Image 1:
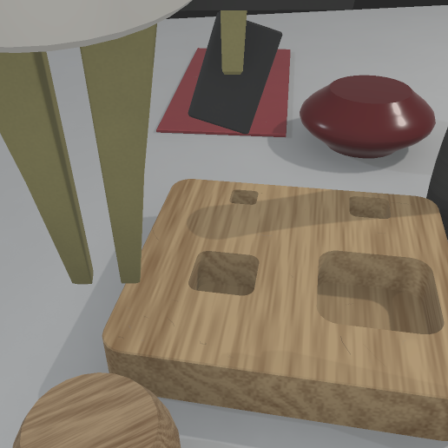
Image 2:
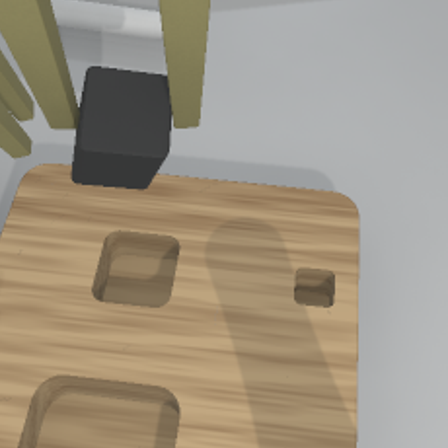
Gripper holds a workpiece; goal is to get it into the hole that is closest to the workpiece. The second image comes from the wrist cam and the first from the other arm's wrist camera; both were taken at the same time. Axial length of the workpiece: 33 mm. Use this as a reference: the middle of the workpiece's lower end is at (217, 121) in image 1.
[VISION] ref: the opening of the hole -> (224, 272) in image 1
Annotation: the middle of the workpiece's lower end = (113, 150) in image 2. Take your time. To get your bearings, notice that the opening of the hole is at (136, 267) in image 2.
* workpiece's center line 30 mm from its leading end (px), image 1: (246, 31)
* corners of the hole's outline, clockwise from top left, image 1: (199, 249), (260, 256), (252, 297), (185, 289)
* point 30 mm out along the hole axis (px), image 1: (224, 212)
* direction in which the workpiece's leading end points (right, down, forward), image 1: [-0.29, 0.87, 0.39]
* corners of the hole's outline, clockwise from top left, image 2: (107, 228), (182, 236), (168, 309), (88, 300)
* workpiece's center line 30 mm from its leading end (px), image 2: (126, 114)
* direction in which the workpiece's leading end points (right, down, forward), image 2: [-0.26, 0.35, 0.90]
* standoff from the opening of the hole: 68 mm
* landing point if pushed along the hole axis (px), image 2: (138, 260)
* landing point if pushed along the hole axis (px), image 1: (218, 271)

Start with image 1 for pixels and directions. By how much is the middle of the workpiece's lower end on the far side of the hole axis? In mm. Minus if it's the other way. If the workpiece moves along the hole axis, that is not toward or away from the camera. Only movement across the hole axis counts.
1

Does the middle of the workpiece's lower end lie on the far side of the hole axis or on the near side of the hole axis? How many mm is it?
far side, 1 mm

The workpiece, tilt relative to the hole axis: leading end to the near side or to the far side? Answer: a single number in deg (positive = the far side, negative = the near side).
-14.8

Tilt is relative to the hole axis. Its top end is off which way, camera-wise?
Away from the camera.

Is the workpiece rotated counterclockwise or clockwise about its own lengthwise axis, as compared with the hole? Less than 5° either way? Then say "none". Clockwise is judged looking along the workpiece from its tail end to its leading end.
counterclockwise

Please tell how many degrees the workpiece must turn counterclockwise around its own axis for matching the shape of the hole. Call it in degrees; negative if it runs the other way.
-7.7

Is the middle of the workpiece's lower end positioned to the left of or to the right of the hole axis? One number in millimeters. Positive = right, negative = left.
-3
